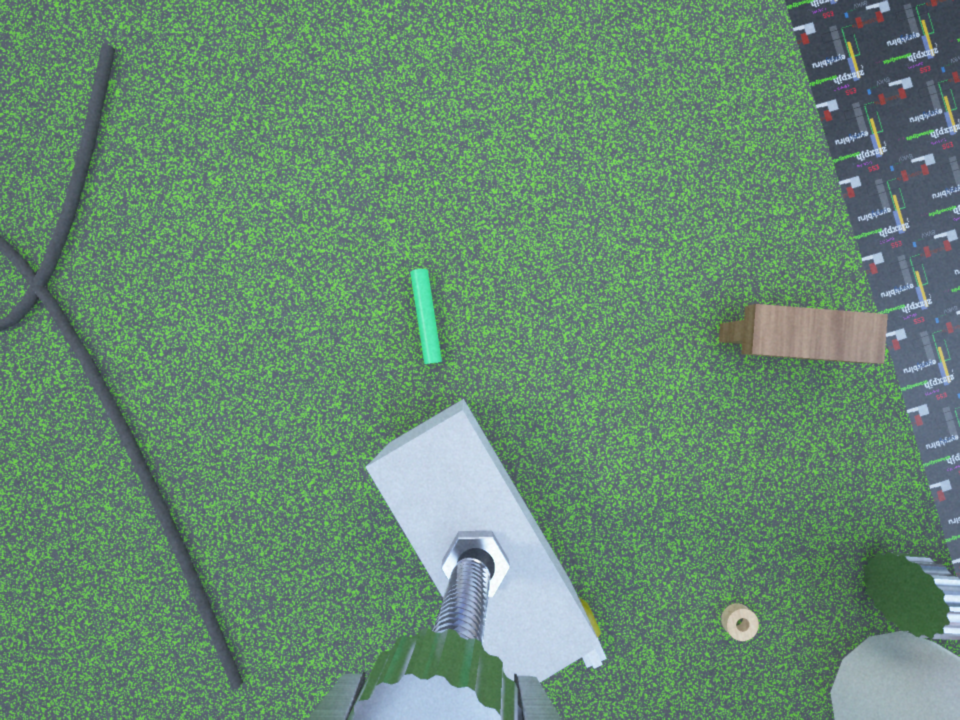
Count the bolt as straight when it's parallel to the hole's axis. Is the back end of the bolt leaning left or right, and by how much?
Left, 8°
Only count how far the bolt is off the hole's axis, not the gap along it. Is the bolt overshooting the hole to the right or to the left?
left
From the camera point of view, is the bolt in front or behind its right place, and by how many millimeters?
In front, 2 mm
